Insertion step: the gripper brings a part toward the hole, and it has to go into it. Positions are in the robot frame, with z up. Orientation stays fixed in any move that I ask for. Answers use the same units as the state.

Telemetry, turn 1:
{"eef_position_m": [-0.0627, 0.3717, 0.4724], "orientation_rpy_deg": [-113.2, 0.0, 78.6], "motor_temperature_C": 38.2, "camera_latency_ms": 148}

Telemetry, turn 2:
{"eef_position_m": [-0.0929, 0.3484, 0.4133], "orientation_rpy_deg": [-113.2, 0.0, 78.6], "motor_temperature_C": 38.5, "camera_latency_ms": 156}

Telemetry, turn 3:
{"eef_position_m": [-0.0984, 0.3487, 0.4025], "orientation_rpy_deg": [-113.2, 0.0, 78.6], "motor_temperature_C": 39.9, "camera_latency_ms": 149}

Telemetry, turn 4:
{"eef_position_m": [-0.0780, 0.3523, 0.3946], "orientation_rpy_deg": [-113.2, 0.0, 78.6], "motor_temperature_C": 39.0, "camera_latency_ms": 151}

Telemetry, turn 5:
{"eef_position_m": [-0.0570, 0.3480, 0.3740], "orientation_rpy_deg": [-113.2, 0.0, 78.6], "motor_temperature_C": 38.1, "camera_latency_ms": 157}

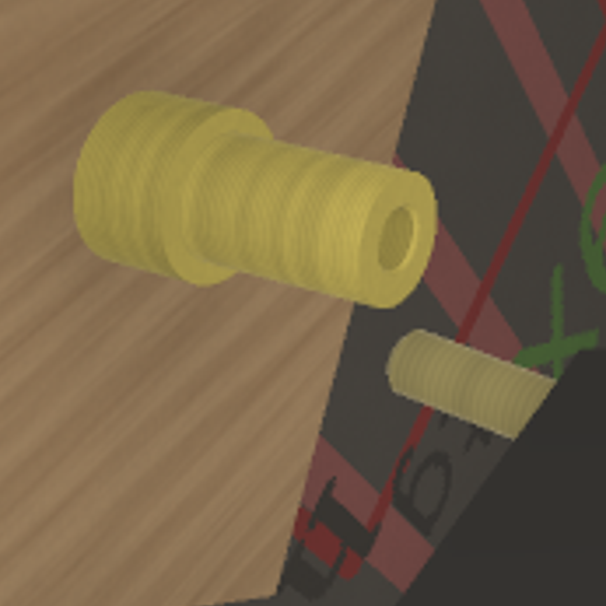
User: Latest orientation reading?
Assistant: [-113.2, 0.0, 78.6]

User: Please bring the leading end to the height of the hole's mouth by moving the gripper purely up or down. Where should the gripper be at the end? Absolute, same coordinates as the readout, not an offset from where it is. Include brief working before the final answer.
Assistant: Now at [-0.0570, 0.3480, 0.3740]
Move by [0.0000, 0.0000, -0.0095]
x: -0.0570 + 0.0000 = -0.0570
y: 0.3480 + 0.0000 = 0.3480
z: 0.3740 - 0.0095 = 0.3645
So: [-0.0570, 0.3480, 0.3645]

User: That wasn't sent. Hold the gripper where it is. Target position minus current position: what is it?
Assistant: [0.0000, 0.0000, 0.0000]
